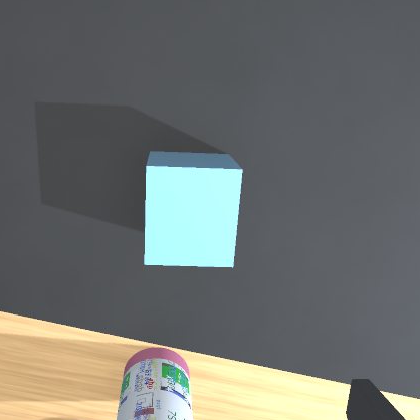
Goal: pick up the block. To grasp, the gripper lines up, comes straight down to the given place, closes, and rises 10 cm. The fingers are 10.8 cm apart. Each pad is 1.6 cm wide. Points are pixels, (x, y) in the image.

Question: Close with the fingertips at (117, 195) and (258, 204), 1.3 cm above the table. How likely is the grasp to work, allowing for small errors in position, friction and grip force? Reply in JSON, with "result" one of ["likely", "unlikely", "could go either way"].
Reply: {"result": "likely"}
